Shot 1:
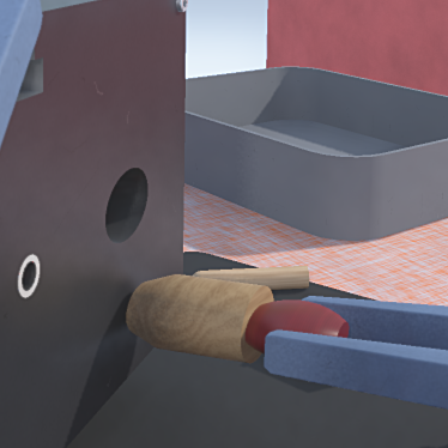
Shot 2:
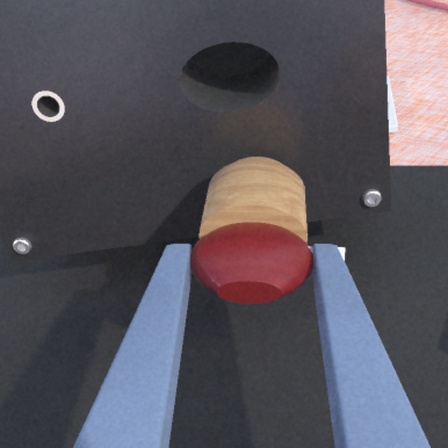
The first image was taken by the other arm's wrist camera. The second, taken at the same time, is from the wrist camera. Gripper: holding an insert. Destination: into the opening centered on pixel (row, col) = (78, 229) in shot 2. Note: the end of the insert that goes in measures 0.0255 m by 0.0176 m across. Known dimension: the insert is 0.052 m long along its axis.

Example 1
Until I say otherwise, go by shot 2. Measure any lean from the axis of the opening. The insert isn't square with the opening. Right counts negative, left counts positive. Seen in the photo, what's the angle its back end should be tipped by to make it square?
-3°

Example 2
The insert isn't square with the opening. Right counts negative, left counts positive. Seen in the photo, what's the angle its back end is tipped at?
3°

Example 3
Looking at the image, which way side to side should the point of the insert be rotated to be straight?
Left

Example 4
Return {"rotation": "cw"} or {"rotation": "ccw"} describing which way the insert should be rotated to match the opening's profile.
{"rotation": "ccw"}

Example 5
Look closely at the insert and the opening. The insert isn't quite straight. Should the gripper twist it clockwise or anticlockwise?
anticlockwise

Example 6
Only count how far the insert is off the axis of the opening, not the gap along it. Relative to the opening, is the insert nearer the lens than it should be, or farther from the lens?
Farther

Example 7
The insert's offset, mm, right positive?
7.8 mm

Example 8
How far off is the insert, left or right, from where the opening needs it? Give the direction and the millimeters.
7.8 mm right

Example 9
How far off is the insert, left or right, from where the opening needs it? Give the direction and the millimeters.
7.8 mm right
